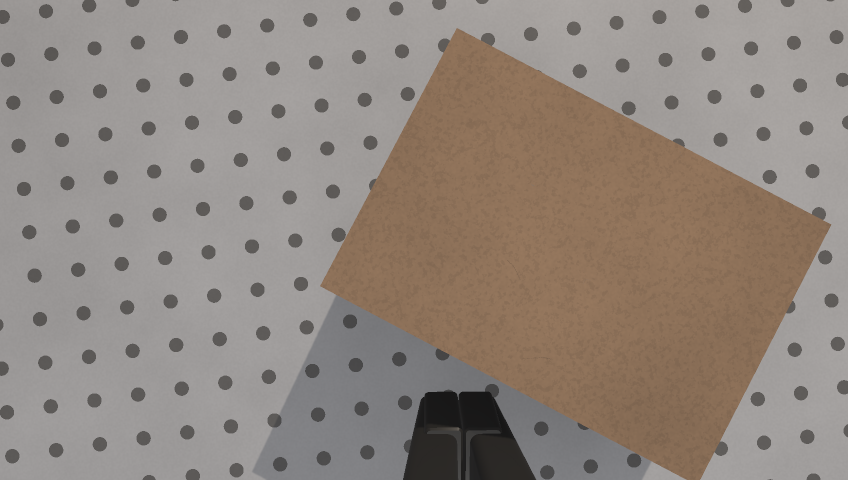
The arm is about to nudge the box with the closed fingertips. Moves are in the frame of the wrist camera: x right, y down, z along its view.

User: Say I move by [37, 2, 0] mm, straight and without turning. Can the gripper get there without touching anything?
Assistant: No.
